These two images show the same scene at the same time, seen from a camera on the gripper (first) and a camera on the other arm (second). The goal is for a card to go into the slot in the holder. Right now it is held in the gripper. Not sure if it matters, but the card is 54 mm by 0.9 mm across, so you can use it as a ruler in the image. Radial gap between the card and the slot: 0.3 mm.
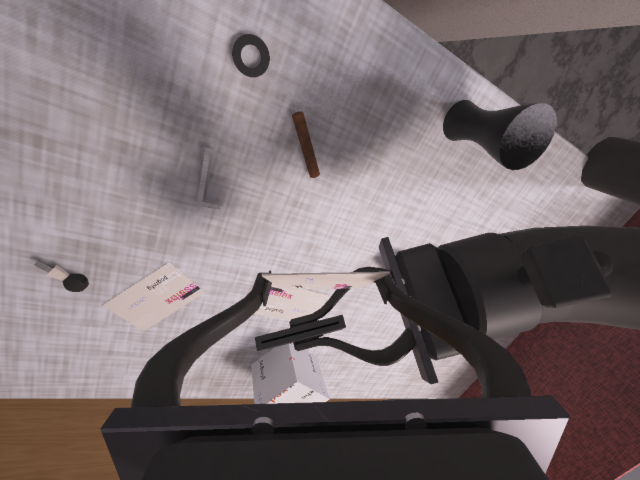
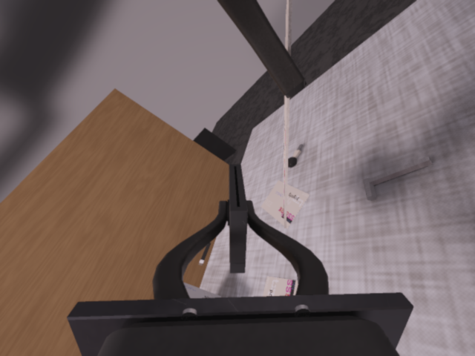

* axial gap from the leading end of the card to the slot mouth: 0.0023 m
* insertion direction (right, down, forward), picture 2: [-0.02, 0.90, 0.44]
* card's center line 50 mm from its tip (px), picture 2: (286, 99)
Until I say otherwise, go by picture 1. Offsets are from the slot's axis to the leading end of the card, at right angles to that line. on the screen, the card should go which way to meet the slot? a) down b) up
a
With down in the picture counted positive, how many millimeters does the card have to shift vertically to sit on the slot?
29.6 mm
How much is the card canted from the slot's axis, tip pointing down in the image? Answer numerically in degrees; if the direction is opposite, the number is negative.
-5
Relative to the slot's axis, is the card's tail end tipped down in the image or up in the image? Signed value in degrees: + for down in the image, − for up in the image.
5
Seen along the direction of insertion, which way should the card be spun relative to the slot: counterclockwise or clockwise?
It should be spun counterclockwise.
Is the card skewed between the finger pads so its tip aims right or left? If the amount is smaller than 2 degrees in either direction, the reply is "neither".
neither
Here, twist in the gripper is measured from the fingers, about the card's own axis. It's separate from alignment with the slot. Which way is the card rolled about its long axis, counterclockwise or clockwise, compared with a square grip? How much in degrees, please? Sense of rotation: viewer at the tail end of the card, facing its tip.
0 degrees
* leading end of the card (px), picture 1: (321, 288)
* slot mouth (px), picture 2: (236, 182)
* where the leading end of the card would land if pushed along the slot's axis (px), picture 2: (284, 199)
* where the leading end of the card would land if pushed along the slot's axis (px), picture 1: (321, 289)
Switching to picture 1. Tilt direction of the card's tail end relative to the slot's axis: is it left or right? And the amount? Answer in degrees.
right, 1 degree
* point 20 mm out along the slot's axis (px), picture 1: (298, 331)
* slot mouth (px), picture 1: (300, 332)
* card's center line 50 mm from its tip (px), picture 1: (323, 281)
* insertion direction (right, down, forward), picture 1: [0.00, 0.32, 0.95]
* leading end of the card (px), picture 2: (284, 196)
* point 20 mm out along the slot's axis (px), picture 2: (237, 152)
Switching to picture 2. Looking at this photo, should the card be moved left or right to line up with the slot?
It should be moved left.
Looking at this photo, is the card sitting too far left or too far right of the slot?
It's sitting too far right.
